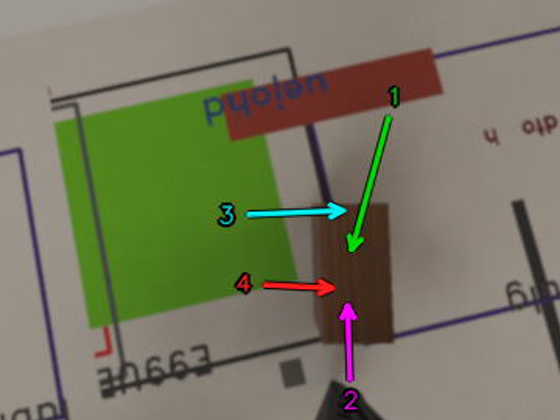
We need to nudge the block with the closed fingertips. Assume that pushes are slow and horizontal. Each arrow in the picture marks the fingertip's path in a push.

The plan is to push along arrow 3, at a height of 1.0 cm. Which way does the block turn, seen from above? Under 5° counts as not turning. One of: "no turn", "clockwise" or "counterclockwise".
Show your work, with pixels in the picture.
The push goes from (248, 214) to (342, 210).
In the picture, it goes mostly right.
The center of mass is at (347, 265). Projected to the push's height, it's at (344, 262).
The push's line passes above the center of mass.
Pushing right, above the center of mass, turns it clockwise.
Answer: clockwise
